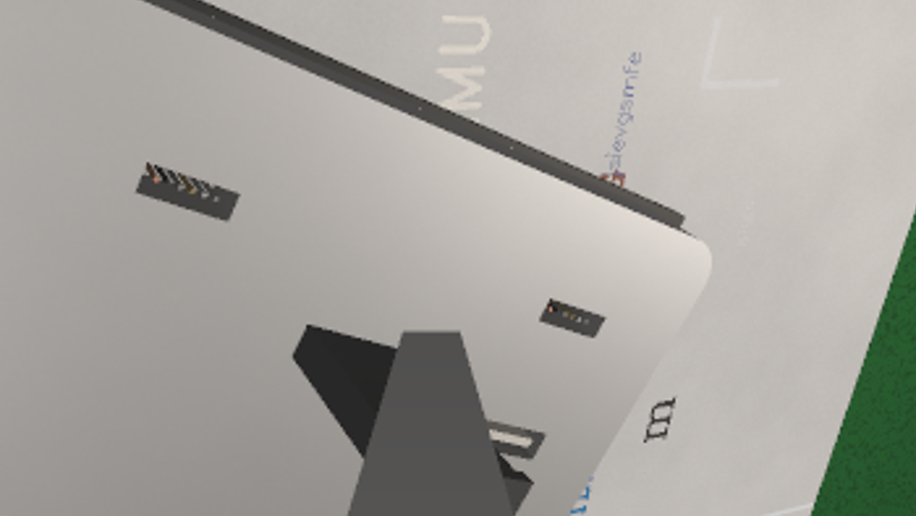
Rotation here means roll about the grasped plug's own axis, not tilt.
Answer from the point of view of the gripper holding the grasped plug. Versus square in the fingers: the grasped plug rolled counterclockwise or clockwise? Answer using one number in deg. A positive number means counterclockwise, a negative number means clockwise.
-29.5
